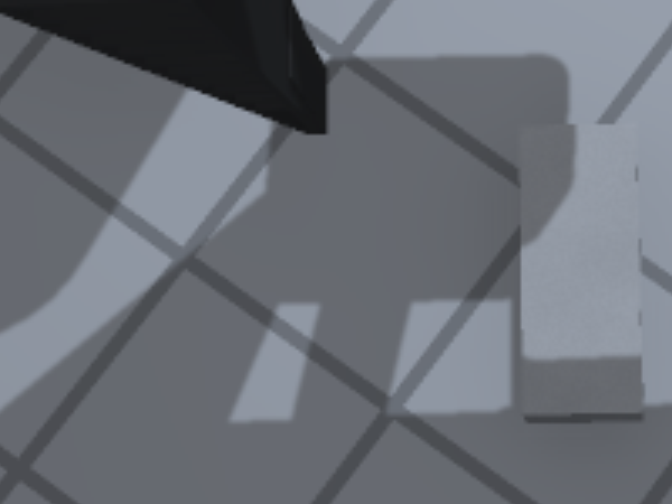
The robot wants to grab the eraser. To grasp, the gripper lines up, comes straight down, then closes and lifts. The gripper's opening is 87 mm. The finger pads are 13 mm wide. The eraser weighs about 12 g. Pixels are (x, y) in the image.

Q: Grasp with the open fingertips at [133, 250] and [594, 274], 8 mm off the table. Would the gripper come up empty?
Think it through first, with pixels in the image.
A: Way in: a finger hits the eraser at [599, 238].
Answer: Yes.
